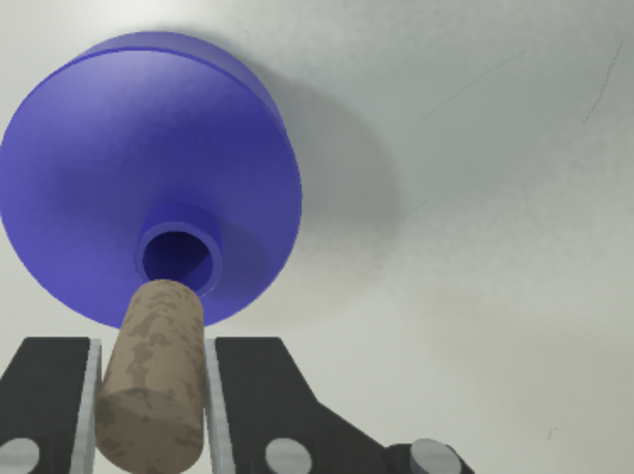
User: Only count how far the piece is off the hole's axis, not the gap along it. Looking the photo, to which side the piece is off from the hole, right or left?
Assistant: Left
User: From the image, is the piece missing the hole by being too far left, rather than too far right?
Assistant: Yes
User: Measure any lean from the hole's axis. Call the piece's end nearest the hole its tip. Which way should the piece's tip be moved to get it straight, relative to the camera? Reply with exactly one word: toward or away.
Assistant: away
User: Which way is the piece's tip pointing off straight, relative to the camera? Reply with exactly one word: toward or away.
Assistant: toward
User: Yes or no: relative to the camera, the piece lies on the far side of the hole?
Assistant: No
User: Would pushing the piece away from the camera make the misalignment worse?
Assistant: No
